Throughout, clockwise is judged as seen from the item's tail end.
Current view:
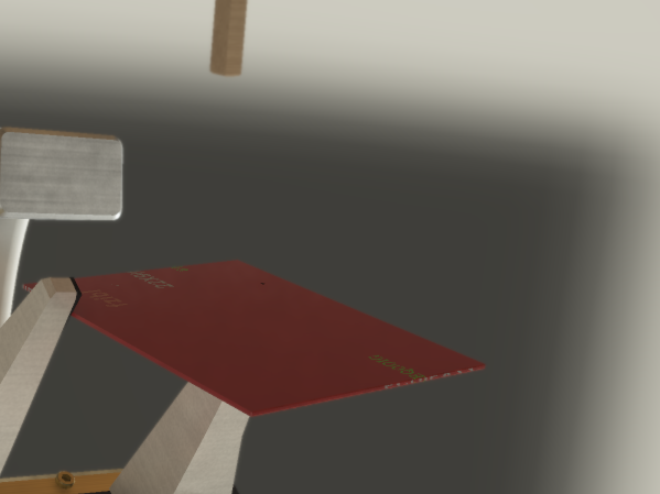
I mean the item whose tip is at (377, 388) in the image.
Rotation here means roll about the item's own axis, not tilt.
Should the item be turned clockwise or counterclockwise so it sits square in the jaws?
counterclockwise
